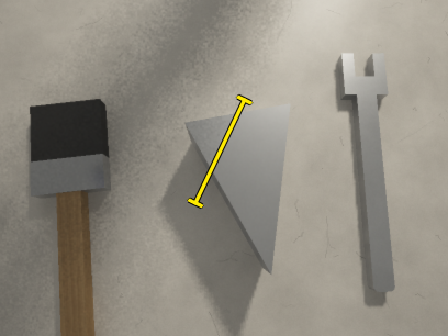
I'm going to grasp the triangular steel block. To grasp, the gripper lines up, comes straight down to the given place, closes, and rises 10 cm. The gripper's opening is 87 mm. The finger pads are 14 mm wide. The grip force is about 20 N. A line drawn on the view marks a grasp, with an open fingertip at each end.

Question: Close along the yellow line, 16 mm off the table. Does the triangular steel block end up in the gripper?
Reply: No
